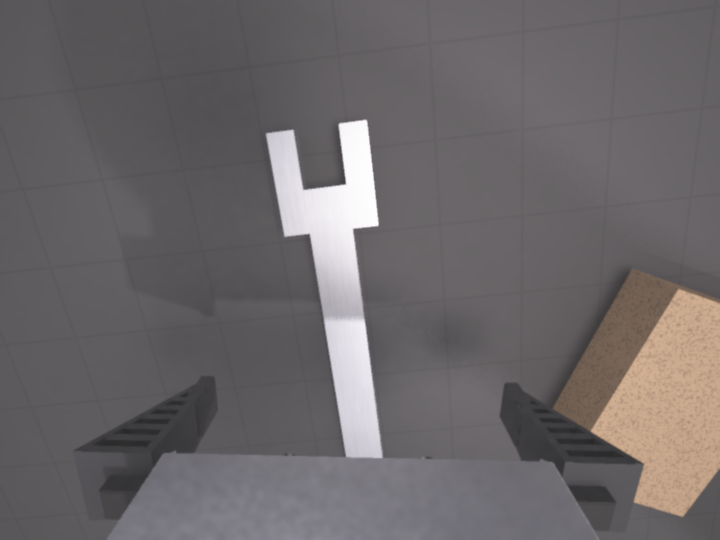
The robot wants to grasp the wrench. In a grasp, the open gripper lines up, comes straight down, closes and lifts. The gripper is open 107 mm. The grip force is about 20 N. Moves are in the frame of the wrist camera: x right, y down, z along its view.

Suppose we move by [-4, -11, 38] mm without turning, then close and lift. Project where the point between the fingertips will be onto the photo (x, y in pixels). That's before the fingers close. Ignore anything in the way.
[349, 348]

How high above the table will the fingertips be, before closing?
7 mm

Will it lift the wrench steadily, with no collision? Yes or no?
Yes

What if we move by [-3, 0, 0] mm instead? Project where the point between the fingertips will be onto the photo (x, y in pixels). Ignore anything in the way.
[350, 396]

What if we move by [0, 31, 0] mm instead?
[358, 478]

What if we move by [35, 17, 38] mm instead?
[432, 405]
